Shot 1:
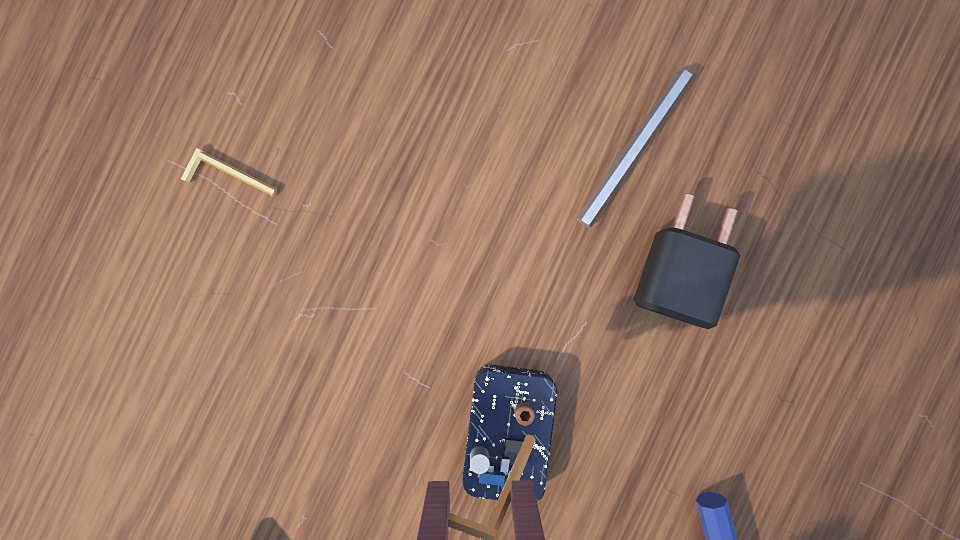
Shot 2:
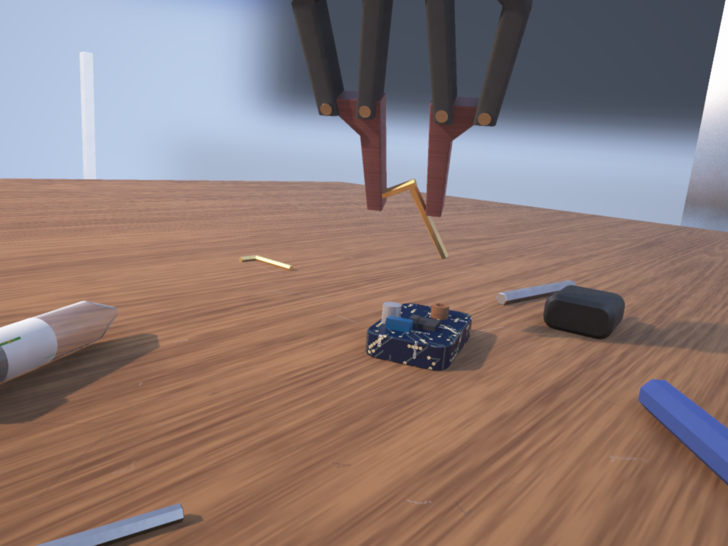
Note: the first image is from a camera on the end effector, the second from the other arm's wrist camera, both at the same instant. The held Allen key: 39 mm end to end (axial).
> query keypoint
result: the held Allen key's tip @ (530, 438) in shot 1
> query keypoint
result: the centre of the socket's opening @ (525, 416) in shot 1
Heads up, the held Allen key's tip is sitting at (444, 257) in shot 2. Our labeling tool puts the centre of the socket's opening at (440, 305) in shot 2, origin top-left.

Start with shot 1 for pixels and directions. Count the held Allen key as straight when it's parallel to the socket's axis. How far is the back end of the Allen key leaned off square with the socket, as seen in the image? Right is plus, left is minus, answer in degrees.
-31°
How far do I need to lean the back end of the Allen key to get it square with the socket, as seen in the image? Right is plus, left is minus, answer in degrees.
31°
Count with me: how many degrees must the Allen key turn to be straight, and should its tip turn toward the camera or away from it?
16 degrees, away from the camera.
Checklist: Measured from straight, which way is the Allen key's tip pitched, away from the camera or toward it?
The tip is pitched 16° toward the camera.
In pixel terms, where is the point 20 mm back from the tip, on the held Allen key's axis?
(510, 484)
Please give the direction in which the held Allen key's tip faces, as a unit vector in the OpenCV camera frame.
[0.41, -0.38, 0.83]
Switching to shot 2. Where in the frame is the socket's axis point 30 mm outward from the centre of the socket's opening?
(448, 237)
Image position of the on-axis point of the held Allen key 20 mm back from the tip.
(427, 218)
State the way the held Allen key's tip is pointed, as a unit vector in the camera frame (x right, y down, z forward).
[0.43, 0.78, 0.45]
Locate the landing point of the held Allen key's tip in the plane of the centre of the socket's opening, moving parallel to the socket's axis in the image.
(439, 305)
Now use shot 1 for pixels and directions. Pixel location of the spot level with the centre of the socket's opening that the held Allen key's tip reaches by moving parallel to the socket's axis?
(523, 416)
